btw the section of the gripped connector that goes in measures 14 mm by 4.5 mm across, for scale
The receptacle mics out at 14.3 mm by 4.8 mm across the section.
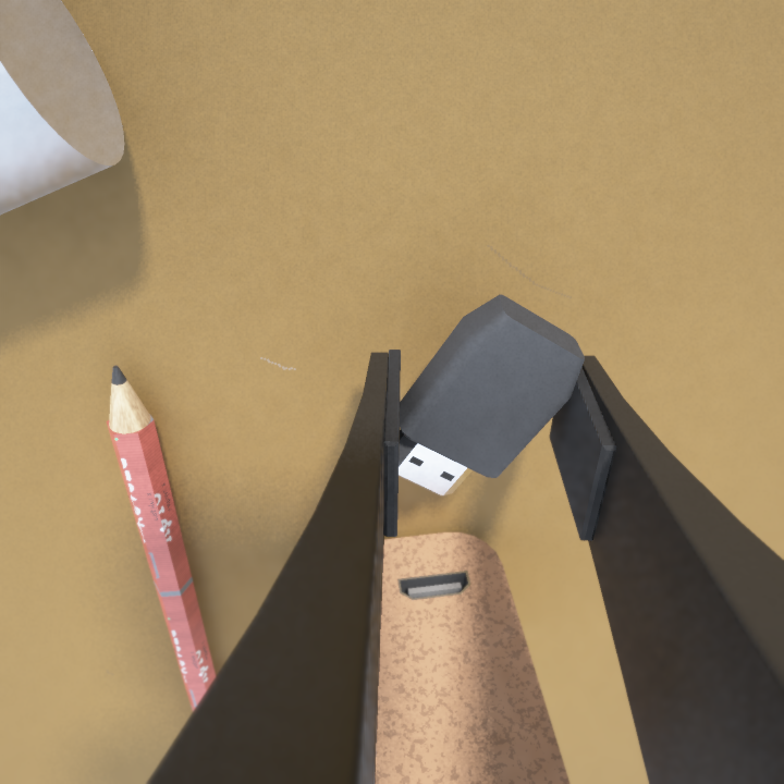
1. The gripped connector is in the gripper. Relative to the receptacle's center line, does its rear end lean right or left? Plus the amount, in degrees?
right, 34 degrees
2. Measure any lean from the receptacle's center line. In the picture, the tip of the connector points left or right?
left
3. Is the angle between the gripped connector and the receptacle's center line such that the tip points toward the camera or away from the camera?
toward
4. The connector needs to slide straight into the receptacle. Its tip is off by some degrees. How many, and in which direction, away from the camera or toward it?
5 degrees, toward the camera.
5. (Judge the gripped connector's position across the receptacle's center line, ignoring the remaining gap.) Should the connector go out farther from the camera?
Yes
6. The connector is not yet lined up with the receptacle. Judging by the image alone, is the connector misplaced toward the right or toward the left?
Toward the left
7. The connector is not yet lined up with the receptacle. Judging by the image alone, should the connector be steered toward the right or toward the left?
Toward the right
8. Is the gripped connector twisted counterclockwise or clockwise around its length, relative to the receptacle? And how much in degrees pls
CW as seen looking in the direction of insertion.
clockwise, 8 degrees
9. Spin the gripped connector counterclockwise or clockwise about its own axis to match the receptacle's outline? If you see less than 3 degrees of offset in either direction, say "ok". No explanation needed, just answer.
counterclockwise
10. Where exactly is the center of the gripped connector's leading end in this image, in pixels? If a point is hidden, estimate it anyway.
(417, 476)
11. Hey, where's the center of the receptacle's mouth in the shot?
(434, 585)
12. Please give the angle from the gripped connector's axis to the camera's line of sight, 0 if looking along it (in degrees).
57 degrees
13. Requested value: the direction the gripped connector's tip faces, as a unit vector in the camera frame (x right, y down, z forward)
[-0.52, 0.71, 0.47]
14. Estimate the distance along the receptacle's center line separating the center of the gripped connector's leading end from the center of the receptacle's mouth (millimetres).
36.6 mm
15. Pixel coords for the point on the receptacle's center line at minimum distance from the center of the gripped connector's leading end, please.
(434, 459)
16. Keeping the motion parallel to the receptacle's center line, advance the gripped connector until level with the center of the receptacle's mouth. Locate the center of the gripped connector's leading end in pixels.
(421, 603)
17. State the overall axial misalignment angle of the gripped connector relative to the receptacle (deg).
34 degrees
